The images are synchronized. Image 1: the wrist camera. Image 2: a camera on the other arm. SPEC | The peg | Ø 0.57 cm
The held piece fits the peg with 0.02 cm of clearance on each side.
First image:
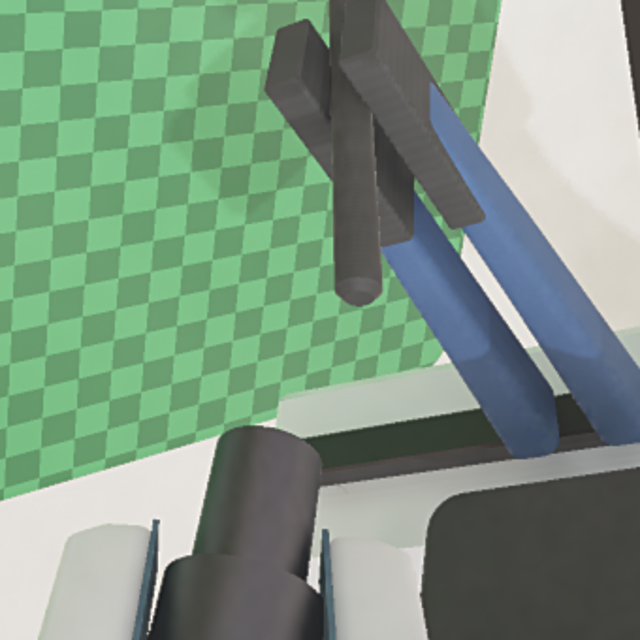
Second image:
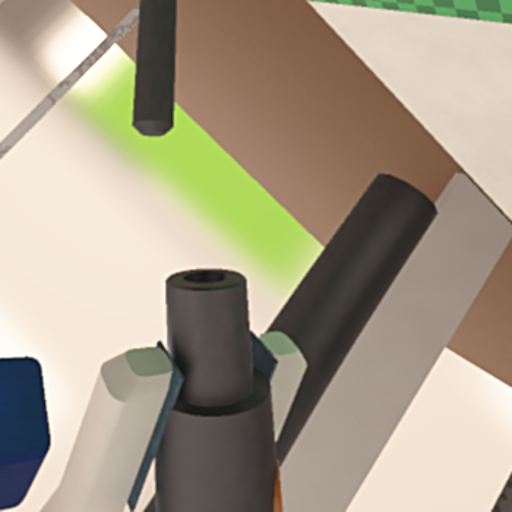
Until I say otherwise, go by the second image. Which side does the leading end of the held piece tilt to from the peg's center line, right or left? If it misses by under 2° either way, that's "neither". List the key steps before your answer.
Leading end at (205, 277)
20 mm back along its center line: (214, 450)
If it were straight, that would be at (205, 465)
The difference has a component of 10.7 px right
At about 8.34 px/mm, that's 10.7 / 8.34 = 1.3 mm
Its tail end leans asin(1.3 / 20) = 4° that way, so its leading end points left
Answer: Left
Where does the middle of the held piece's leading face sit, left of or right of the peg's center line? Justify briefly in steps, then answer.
Leading end at (205, 277), peg at (152, 133)
Gap along the axis ≈ 17.7 mm
Pushed straight on, it lands at (205, 145)
Its miss has a component of 53.0 px right
Scale that way ≈ 7.1 px/mm
Offset = 53.0 / 7.1 = 7.5 mm
Answer: Right
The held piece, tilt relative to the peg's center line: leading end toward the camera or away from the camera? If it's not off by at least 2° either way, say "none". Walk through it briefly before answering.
If it were straight, the held piece would be seen about 94° from end-on
It's seen about 103° from end-on
Its tail end leans 103 - 94 = 9° away from the camera, so its leading end points toward the camera
Answer: Toward
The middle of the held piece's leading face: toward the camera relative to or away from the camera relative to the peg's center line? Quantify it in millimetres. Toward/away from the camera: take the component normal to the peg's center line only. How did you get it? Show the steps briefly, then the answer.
The second image: leading end at (205, 277), peg at (152, 133)
The first image: leading end at (269, 453), peg at (359, 298)
Let g be the gap along the axis, d the offset away from the second image's camera, and s the offset to the right in the second image
s ≈ 7.5 mm
In the second image it looks 18.6 mm out along the axis: 0.97 g + 0.23 d - 0.01 s = 18.6
In the first image it looks 14.5 mm out along the axis: 0.88 g - 0.42 d + 0.23 s = 14.5
Solving: g = 17.7 mm, d = 6.6 mm
Answer: 6.6 mm away
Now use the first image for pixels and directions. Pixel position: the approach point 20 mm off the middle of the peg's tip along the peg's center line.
(366, 486)
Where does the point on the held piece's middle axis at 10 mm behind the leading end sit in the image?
(250, 561)
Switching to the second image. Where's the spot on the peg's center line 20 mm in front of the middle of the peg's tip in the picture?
(145, 300)
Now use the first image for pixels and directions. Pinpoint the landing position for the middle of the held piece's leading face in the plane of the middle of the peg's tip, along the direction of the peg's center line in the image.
(274, 290)
